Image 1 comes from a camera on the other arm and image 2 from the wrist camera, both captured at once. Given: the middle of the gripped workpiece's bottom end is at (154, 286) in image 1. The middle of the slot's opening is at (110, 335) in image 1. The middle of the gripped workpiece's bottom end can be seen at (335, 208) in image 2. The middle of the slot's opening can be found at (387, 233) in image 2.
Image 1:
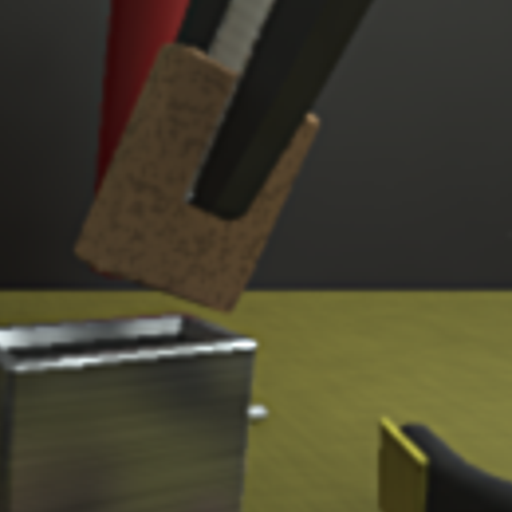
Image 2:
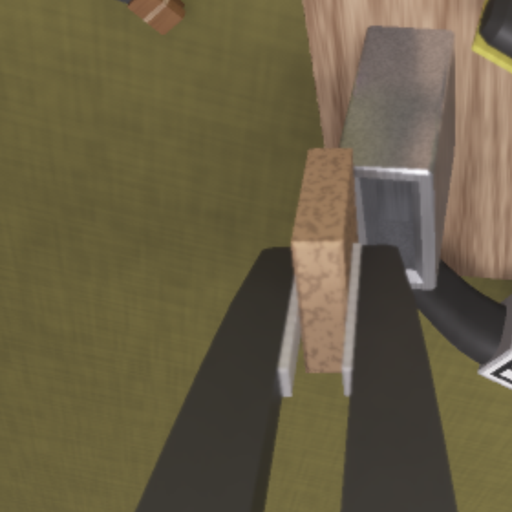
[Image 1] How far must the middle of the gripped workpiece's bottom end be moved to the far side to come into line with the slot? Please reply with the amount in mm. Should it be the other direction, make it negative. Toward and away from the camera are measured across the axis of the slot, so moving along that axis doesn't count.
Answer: -13.4

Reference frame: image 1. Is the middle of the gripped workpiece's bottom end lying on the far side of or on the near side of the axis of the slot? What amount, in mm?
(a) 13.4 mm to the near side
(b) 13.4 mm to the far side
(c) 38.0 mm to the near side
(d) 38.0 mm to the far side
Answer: b

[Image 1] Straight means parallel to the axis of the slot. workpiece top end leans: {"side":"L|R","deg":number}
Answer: {"side":"R","deg":20}

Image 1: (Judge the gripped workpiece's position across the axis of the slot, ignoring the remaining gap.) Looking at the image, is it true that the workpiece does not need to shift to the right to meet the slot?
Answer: Yes

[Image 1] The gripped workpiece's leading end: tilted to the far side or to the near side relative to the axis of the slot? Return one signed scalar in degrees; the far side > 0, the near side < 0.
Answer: -3

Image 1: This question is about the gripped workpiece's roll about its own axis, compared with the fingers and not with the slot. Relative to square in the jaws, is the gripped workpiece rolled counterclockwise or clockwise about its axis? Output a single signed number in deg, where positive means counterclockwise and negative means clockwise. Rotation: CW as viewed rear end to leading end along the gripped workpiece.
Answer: 0
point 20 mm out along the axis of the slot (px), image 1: (118, 189)
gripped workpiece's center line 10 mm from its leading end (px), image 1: (181, 226)
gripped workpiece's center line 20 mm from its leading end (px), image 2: (328, 267)
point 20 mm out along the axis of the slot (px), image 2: (372, 314)
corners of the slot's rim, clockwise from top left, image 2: (357, 183), (409, 187), (414, 277), (368, 273)
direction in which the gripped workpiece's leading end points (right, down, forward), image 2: [-0.01, -0.56, 0.83]
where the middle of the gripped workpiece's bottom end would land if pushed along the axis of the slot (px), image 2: (339, 190)
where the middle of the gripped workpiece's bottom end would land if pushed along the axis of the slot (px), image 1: (152, 315)
